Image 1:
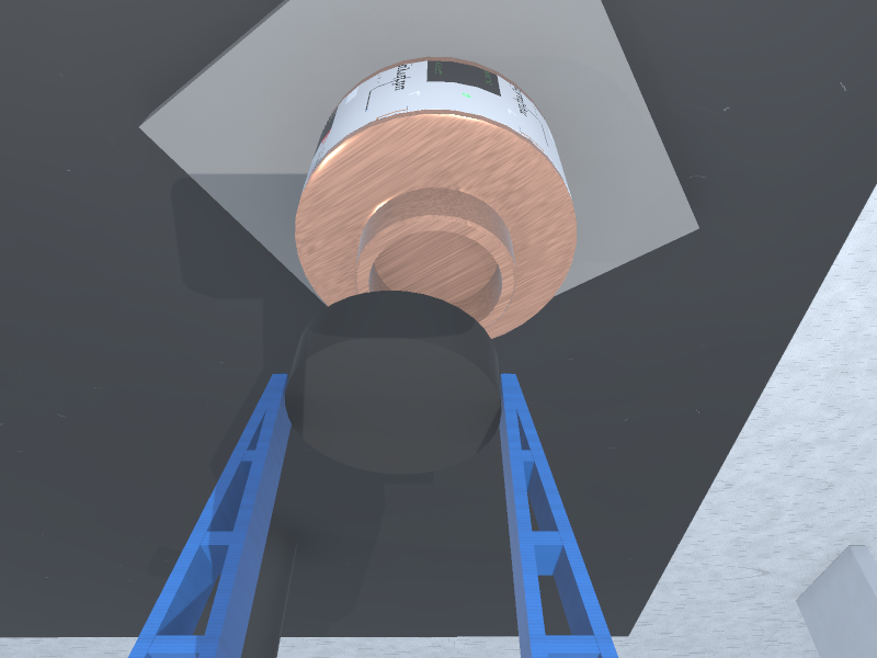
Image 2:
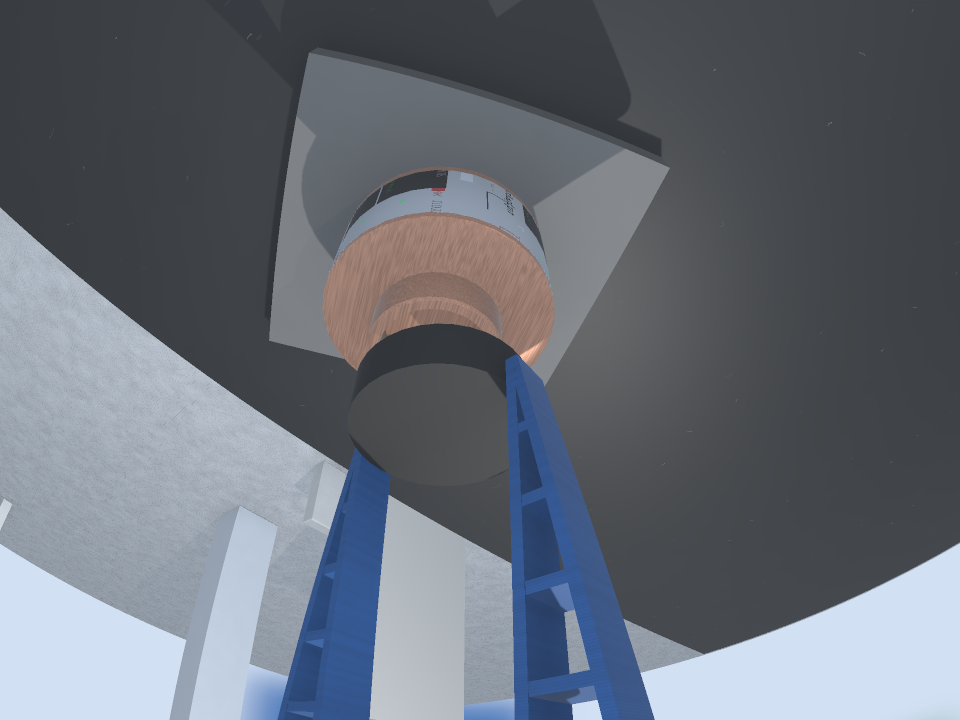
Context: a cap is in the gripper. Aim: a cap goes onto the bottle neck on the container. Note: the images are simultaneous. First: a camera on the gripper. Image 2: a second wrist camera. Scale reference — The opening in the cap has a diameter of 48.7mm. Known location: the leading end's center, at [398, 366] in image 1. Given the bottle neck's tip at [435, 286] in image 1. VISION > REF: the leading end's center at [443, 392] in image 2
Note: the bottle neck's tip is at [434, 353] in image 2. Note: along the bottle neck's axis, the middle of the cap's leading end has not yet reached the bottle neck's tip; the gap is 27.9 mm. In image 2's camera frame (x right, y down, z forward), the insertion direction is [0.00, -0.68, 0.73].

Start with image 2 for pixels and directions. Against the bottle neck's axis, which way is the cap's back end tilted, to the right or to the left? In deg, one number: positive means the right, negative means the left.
1
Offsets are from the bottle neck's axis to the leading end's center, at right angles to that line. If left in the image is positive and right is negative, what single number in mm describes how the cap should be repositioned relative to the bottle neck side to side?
+3.8 mm
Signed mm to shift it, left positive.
3.8 mm
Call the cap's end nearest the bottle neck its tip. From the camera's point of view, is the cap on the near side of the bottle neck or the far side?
The near side.
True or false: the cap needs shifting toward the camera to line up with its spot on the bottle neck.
False
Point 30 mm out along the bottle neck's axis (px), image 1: [434, 360]
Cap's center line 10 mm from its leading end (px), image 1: [395, 395]
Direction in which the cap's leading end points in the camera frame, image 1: [0.03, -0.69, 0.73]
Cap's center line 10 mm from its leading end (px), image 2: [442, 417]
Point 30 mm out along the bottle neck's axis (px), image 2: [428, 418]
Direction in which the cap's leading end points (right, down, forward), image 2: [-0.02, -0.67, 0.74]
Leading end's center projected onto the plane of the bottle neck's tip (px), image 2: [447, 332]
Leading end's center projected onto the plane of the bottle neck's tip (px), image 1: [403, 298]
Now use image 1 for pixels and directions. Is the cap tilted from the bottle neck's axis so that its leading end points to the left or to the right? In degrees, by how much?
1° right
